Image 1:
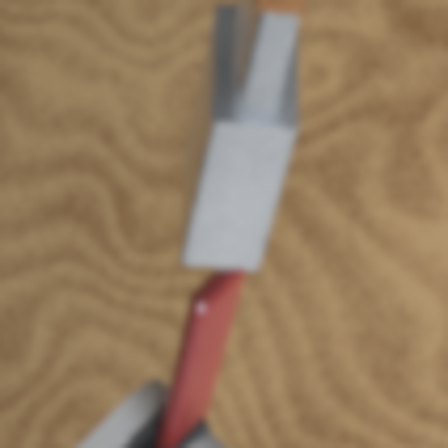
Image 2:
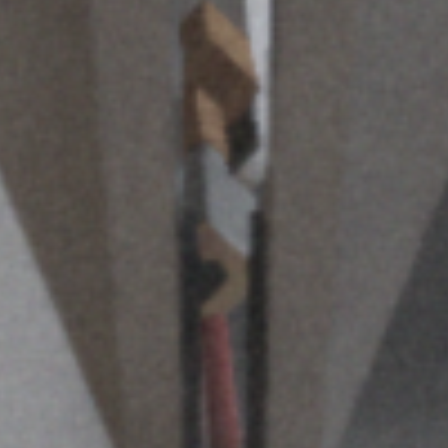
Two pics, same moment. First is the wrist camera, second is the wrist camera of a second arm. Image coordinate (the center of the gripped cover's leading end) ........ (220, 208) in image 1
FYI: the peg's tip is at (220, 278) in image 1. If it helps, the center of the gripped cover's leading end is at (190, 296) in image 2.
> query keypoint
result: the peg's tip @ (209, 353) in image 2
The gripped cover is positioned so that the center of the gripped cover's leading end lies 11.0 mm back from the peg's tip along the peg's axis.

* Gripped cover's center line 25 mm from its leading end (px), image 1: (263, 33)
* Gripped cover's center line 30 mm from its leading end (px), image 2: (184, 192)
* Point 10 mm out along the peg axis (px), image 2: (205, 309)
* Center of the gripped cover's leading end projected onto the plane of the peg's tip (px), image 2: (194, 343)
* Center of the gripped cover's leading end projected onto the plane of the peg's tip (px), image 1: (204, 275)
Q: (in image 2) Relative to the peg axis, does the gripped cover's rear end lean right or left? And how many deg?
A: 0.0 degrees
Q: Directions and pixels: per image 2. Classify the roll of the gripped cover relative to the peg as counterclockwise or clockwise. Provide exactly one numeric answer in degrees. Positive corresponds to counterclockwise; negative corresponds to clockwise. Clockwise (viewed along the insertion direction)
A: +37.3
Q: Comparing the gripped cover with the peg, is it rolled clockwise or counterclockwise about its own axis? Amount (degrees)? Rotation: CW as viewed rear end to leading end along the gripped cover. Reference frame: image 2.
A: Counterclockwise, 37.3 degrees
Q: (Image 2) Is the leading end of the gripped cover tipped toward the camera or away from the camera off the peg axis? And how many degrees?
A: 0.0 degrees
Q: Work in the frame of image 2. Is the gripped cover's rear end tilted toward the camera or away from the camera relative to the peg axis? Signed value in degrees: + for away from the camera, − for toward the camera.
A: 0.0
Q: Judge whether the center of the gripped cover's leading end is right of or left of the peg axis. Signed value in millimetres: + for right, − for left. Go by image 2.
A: -1.2
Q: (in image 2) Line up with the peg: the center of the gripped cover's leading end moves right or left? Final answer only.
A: Right
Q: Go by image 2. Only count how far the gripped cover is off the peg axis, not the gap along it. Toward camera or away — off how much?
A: 1.0 mm toward the camera.
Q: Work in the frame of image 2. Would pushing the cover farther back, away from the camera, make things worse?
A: No
